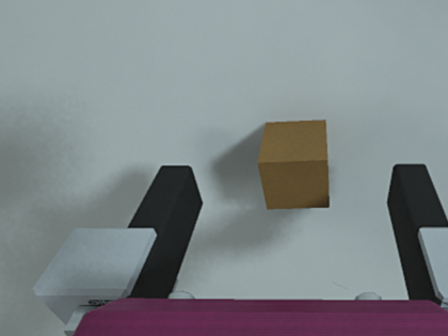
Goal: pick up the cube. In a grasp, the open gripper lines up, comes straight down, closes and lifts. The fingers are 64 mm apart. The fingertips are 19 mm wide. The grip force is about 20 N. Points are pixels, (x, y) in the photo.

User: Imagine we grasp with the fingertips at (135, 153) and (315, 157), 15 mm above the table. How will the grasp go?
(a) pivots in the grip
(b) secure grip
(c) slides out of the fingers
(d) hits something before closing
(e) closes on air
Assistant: d
